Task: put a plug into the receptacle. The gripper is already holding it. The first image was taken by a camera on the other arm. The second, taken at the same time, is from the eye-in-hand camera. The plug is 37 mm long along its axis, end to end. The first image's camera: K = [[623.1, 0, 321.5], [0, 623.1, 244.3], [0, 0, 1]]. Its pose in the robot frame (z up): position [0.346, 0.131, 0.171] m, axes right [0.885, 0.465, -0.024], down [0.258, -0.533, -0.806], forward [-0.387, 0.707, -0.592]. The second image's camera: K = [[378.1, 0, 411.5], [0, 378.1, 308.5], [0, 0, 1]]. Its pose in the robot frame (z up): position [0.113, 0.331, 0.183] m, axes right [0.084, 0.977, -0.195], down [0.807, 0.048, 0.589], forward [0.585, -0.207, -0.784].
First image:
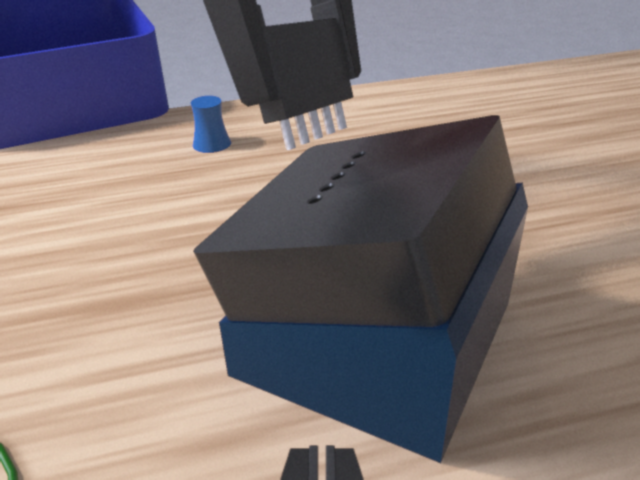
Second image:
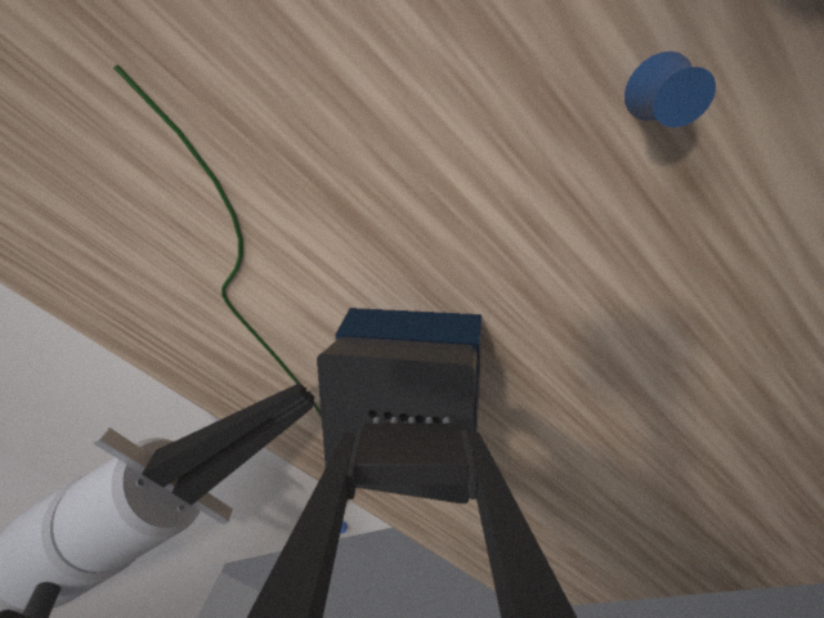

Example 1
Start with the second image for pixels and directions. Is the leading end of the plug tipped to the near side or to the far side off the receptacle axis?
far side
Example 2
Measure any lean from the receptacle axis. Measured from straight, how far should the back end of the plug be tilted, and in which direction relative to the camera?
5°, away from the camera
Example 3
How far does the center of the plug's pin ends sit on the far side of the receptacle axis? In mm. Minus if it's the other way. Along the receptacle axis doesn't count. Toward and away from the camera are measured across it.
-8.7
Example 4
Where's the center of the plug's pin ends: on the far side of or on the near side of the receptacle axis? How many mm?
8.7 mm to the near side
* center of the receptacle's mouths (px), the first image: (337,176)
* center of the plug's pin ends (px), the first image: (318,138)
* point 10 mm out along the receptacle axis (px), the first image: (327,148)
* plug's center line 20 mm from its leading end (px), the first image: (304,78)
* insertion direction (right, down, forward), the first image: [0.34, 0.84, 0.41]
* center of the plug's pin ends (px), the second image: (411,420)
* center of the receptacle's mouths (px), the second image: (403,418)
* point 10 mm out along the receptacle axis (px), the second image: (398,429)
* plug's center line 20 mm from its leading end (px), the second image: (411,446)
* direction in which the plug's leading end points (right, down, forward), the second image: [0.00, -0.26, 0.97]
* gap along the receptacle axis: 11.6 mm
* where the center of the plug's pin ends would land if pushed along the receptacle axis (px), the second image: (417,407)
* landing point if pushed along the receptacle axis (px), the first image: (330,169)
